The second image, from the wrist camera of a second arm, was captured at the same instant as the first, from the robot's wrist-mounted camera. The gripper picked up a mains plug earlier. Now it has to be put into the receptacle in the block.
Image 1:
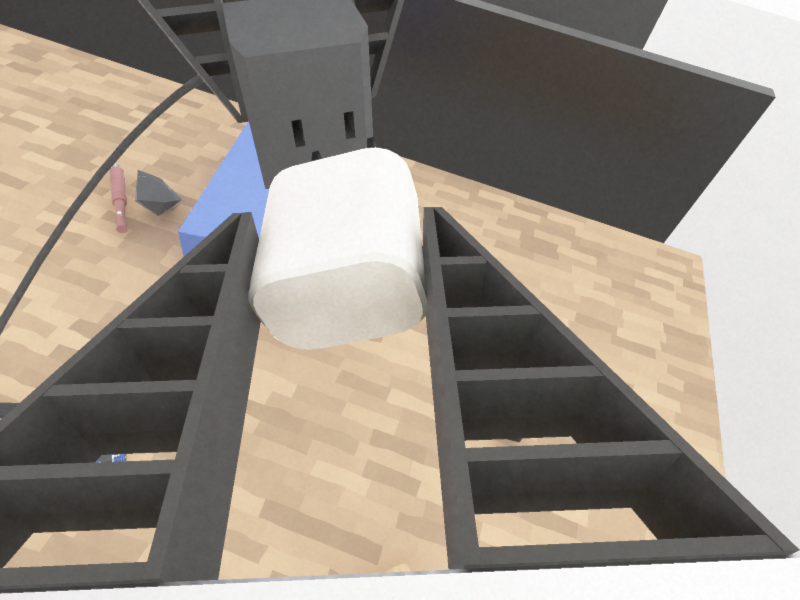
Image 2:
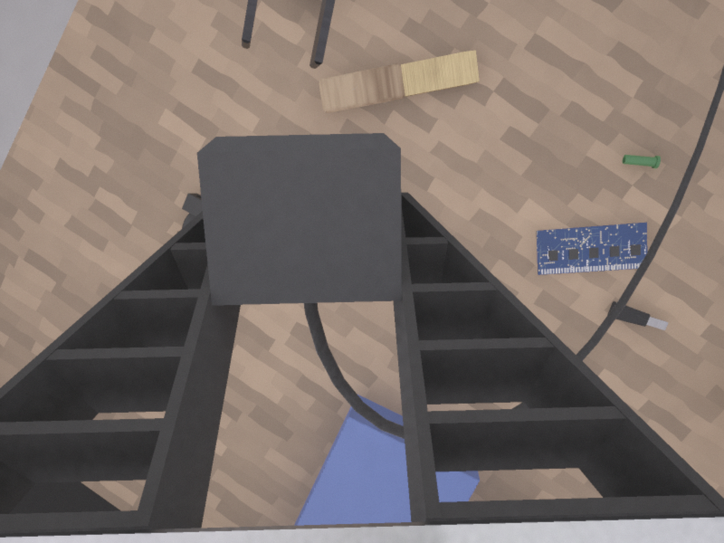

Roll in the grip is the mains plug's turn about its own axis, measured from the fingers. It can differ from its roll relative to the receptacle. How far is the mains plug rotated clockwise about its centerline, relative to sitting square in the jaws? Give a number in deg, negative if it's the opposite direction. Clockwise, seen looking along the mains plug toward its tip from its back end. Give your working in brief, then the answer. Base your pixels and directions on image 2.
Across its tip, its midline runs from (241, 44) to (319, 67)
Square in the fingers, that would run from (242, 46) to (319, 66)
So it's rolled about 14° counterclockwise
=> -14

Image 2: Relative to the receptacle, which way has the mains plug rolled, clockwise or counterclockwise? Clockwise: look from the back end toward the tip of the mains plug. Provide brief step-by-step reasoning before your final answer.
Across its tip, its midline runs from (241, 44) to (319, 67)
Matched to the receptacle, that would run from (242, 46) to (319, 66)
So it's rolled about 14° counterclockwise
=> counterclockwise

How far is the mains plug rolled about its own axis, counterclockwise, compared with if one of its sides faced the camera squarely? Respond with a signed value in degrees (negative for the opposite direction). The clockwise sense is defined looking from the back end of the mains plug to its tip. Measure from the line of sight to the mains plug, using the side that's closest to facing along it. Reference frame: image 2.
+3

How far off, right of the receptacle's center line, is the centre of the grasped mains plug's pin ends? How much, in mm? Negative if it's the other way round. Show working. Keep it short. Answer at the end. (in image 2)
Tip at (281, 56), receptacle at (300, 140)
Gap along the axis ≈ 14.7 mm
Pushed straight in, it lands at (285, 140)
Its miss has a component of 14.2 px left
Scale that way ≈ 5.34 px/mm
Offset = 14.2 / 5.34 = 2.7 mm
=> -2.7

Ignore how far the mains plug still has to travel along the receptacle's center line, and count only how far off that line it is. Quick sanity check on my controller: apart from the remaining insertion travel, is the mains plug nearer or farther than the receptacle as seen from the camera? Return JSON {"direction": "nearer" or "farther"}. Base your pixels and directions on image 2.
{"direction": "nearer"}

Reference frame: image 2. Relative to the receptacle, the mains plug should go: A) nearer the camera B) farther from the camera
B

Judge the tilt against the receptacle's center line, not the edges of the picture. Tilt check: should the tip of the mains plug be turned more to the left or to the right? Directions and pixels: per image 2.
right

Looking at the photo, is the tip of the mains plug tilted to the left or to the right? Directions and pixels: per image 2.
To the left.
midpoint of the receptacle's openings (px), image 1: (324, 129)
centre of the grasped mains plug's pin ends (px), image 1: (347, 155)
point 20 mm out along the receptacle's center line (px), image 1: (341, 175)
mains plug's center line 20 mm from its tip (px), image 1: (344, 212)
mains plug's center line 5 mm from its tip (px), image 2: (286, 26)
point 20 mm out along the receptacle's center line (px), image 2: (294, 26)
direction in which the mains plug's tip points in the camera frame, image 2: [-0.23, 0.95, 0.22]
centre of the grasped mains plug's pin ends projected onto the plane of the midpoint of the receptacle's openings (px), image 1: (333, 122)
